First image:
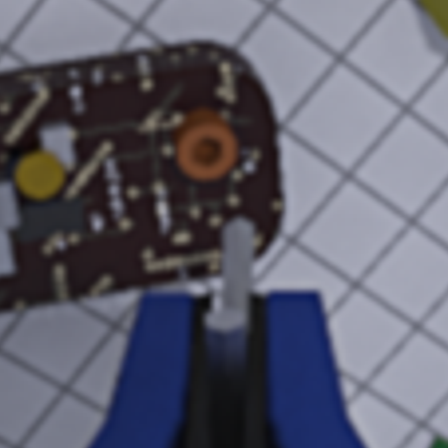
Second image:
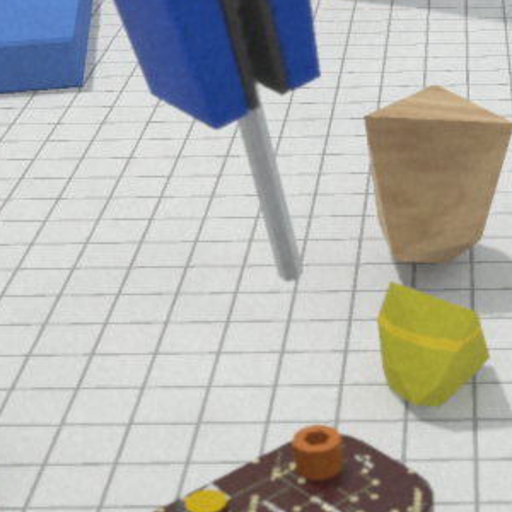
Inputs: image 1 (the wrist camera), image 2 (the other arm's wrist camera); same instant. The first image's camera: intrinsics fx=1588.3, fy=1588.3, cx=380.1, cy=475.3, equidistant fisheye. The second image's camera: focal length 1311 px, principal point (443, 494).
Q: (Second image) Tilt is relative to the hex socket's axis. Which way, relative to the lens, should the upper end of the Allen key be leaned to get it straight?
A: Away from the lens

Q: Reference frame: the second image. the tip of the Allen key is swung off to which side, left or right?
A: right

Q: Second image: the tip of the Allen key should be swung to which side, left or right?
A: left

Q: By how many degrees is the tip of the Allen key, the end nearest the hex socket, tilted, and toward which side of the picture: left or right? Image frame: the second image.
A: 7° to the right

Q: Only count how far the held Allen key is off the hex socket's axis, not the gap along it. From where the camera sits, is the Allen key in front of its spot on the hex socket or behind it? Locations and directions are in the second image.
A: behind

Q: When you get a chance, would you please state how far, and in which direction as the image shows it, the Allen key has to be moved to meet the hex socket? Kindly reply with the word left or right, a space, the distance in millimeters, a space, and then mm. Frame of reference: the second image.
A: right 2 mm

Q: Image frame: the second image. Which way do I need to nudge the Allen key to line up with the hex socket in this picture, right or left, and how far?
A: Right, 2 mm
